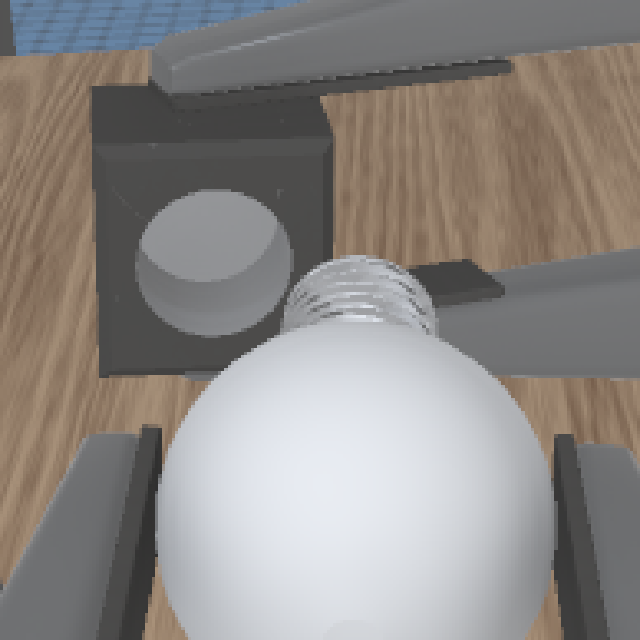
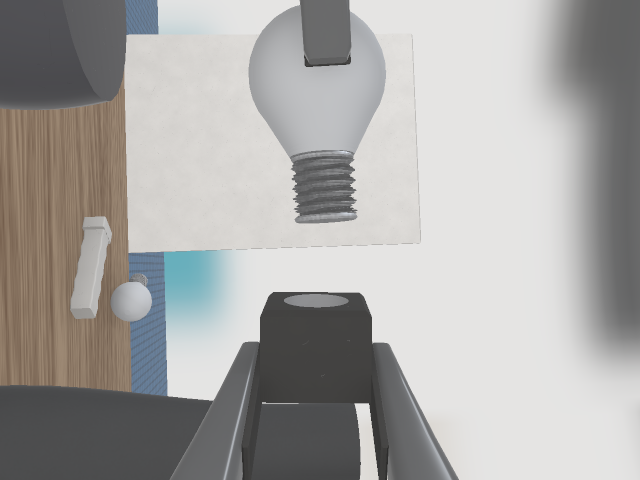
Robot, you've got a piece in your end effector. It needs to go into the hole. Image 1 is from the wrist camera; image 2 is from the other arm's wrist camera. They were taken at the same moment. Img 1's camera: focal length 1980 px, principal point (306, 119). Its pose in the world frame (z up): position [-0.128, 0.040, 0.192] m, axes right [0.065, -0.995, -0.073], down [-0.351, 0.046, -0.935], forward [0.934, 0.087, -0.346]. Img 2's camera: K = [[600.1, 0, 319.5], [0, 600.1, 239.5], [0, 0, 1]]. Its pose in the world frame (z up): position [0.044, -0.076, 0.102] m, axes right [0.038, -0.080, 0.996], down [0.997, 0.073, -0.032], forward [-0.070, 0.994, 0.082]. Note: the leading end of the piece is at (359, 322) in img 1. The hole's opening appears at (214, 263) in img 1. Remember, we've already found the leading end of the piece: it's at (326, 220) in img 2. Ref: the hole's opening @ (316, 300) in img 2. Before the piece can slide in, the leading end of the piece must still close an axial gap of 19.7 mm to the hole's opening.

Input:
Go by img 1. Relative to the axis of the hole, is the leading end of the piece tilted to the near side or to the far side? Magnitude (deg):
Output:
near side, 2 degrees
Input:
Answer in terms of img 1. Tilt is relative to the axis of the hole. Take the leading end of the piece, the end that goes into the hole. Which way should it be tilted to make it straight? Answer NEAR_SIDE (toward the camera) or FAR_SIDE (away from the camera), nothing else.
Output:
FAR_SIDE
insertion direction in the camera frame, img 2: [-0.01, 0.99, 0.10]
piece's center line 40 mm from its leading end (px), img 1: (354, 590)
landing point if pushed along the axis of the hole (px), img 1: (332, 240)
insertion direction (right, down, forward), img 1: [-0.11, -0.31, 0.95]
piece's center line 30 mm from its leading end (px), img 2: (317, 82)
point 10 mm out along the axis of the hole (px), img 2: (316, 258)
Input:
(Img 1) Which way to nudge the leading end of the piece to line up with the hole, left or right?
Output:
left
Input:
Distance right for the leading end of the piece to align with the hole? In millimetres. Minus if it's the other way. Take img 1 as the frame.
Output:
-11.8
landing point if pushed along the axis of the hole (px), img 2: (325, 311)
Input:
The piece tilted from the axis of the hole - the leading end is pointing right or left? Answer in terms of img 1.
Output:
right
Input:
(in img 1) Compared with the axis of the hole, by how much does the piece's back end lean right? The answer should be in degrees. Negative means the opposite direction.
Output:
-9
